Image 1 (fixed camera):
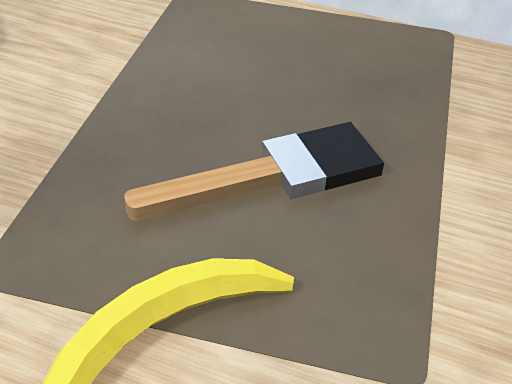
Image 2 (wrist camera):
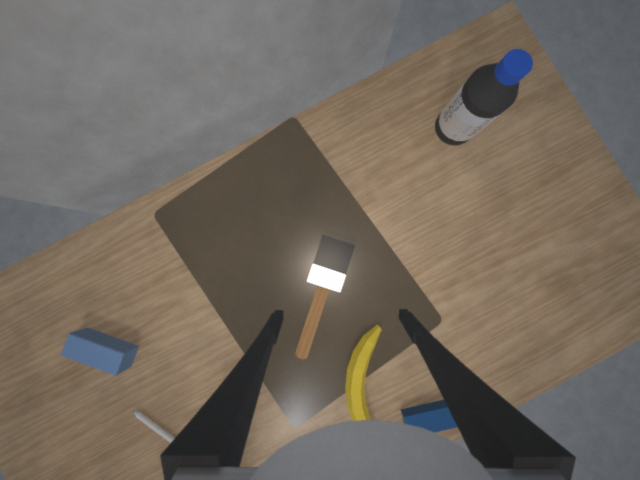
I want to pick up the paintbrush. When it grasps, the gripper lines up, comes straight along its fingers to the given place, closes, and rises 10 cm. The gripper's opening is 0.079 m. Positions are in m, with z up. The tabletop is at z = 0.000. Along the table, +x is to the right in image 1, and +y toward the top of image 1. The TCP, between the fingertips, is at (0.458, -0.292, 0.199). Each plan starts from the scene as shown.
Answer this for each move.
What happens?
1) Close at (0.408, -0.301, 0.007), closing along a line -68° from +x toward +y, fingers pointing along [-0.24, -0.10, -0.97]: It's held firmly, and lifts cleanly.
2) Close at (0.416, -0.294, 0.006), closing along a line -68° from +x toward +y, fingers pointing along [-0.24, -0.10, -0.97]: It's held firmly, and lifts cleanly.
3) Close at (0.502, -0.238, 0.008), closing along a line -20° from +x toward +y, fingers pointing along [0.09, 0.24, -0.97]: A finger catches its edge, and pushes it aside.
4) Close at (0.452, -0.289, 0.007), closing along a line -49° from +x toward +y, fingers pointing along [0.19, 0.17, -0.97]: It's held firmly, and lifts cleanly.
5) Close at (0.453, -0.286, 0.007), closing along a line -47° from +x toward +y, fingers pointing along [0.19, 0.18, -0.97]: It's held firmly, and lifts cleanly.
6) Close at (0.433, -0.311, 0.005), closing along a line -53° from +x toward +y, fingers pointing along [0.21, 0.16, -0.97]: It's held firmly, and lifts cleanly.
